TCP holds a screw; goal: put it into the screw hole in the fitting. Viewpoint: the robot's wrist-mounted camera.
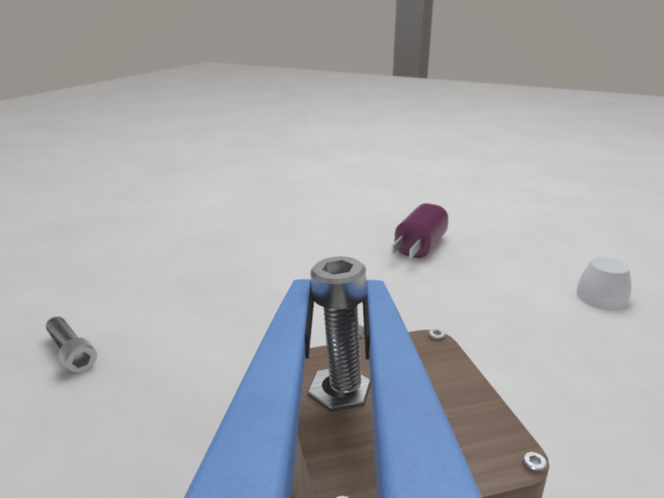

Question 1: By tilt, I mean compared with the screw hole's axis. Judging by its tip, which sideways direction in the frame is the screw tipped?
Right
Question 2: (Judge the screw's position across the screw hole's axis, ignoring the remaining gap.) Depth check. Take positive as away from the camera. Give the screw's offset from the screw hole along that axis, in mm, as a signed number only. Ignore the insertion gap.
-2
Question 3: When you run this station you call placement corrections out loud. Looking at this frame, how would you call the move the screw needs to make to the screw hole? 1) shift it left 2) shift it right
1
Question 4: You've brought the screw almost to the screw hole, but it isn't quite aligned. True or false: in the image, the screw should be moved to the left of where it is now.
True
